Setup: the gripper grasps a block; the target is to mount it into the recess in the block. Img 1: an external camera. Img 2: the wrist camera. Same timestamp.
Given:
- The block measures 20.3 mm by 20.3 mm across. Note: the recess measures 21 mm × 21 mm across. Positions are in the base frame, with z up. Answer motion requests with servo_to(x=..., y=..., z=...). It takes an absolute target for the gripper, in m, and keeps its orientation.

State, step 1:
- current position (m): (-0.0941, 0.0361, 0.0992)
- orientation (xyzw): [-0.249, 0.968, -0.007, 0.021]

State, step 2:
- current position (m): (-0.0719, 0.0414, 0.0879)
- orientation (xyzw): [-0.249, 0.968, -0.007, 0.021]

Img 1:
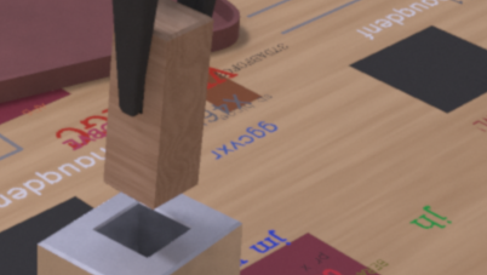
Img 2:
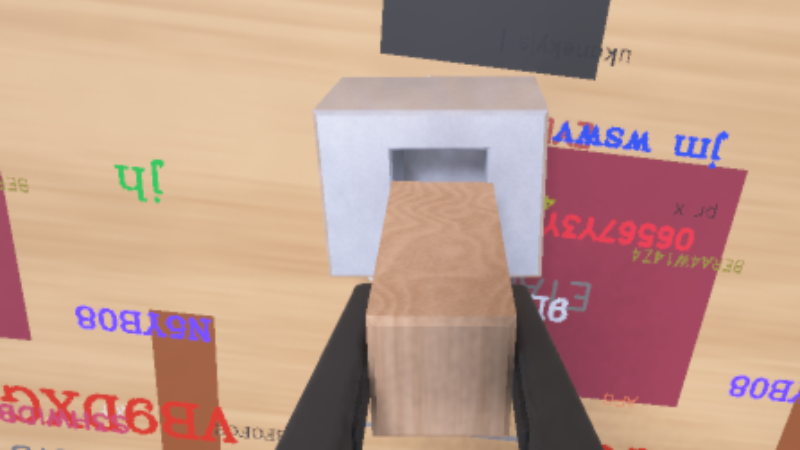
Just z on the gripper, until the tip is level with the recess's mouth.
servo_to(x=-0.0719, y=0.0414, z=0.0724)
